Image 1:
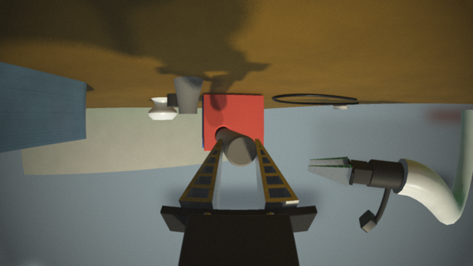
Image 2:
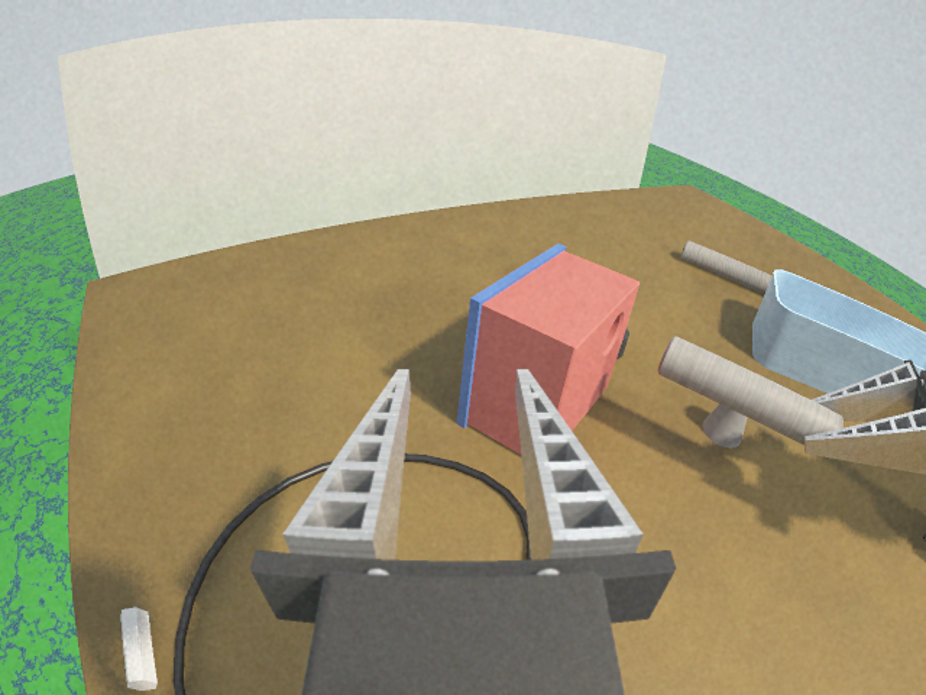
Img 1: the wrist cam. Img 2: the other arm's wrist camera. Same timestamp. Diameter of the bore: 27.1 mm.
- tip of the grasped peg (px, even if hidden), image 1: (225, 137)
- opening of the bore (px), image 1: (223, 134)
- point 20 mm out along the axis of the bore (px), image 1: (224, 135)
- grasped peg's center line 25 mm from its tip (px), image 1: (227, 139)
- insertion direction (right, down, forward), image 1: [-0.19, -0.05, 0.98]
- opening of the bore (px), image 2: (613, 334)
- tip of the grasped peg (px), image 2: (665, 354)
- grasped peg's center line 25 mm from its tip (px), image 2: (700, 370)
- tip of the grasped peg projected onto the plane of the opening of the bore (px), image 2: (615, 331)
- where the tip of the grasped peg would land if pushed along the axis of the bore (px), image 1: (222, 135)
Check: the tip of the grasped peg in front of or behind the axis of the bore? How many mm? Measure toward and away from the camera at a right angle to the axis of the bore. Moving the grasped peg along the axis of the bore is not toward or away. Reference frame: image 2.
0.8 mm behind
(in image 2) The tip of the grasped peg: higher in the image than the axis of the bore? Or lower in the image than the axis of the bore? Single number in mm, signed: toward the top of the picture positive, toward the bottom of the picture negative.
+2.1
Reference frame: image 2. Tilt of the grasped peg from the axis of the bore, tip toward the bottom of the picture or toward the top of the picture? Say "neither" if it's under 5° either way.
neither
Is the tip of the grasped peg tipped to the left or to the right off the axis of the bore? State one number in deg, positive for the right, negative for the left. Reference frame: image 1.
+0.8
